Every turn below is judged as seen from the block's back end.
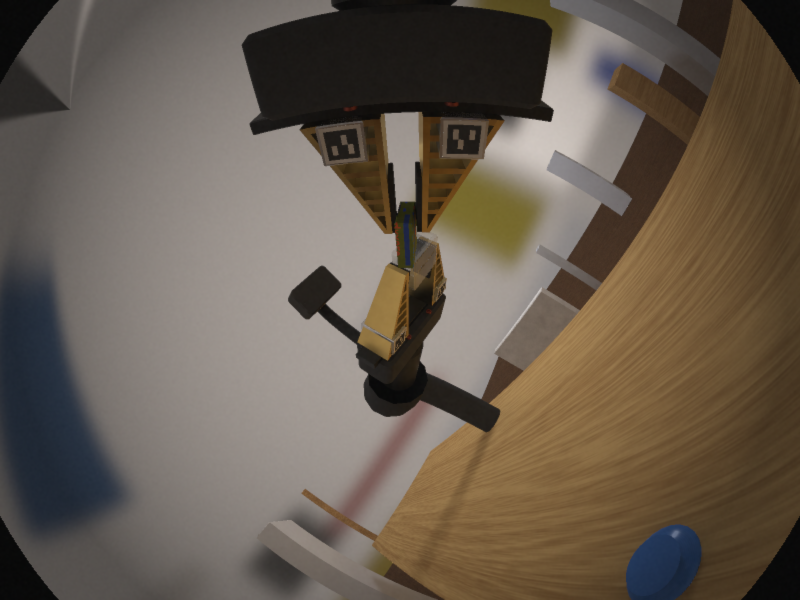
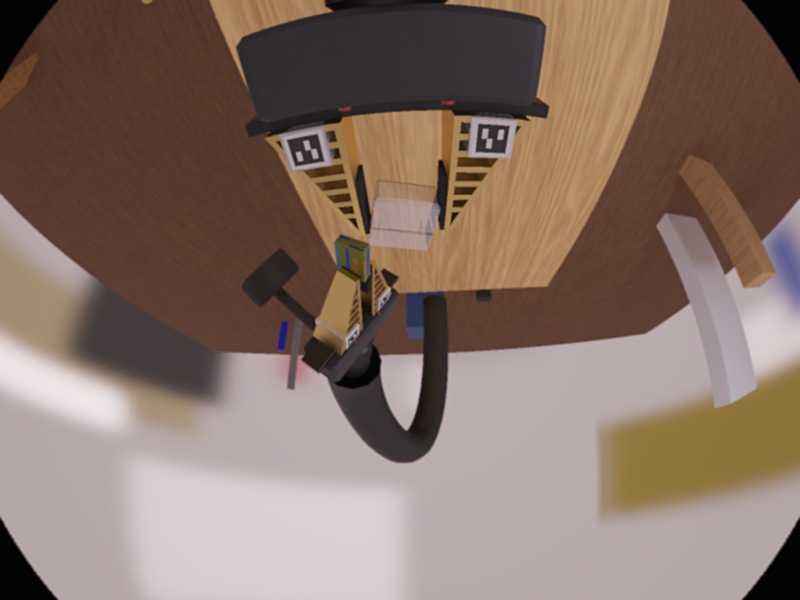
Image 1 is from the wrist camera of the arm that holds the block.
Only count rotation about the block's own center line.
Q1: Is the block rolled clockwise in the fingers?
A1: yes
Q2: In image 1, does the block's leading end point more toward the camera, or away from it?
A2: away
